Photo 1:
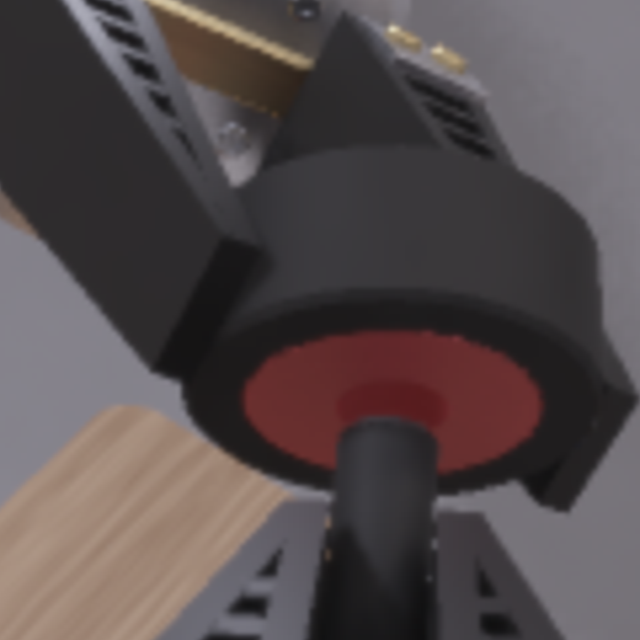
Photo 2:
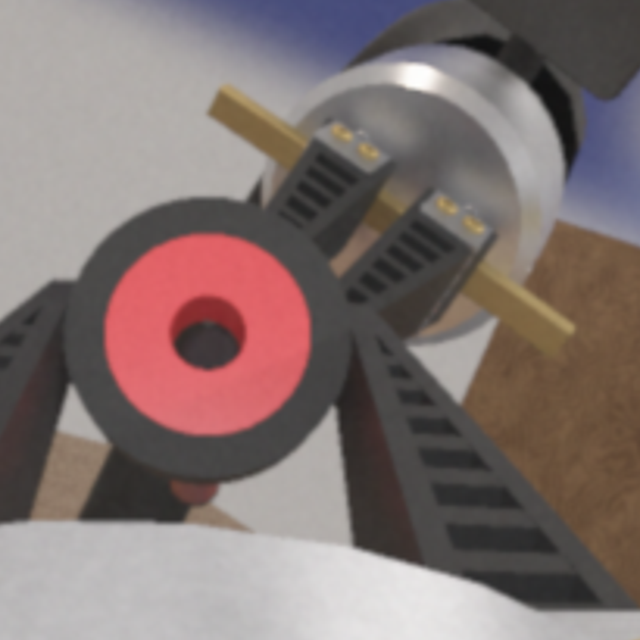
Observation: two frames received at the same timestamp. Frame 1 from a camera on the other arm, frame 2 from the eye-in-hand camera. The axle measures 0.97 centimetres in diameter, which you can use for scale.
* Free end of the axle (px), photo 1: [389, 431]
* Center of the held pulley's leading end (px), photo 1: [392, 409]
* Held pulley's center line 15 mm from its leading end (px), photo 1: [395, 277]
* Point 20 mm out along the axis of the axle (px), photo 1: [404, 245]
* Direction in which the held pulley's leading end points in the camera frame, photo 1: [-0.02, 0.89, -0.45]
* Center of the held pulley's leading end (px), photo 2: [206, 354]
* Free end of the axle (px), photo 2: [212, 353]
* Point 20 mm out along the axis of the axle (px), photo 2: [218, 310]
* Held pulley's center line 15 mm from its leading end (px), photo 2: [207, 334]
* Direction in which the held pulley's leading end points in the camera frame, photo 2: [-0.03, 0.25, 0.97]
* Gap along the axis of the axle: 3.0 mm
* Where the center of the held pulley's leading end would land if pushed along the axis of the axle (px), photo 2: [205, 360]
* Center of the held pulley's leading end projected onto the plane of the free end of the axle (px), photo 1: [390, 438]

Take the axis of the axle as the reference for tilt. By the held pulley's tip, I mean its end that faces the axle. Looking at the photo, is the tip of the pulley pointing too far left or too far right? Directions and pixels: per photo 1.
It's pointing too far right.

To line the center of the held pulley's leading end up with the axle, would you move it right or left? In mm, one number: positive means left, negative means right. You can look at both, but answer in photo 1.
0.1

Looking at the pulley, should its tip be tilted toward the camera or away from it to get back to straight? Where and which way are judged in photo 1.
away

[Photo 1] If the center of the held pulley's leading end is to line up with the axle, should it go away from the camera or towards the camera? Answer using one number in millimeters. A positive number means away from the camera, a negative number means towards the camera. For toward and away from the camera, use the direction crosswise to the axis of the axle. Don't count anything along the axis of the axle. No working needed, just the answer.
-1.7
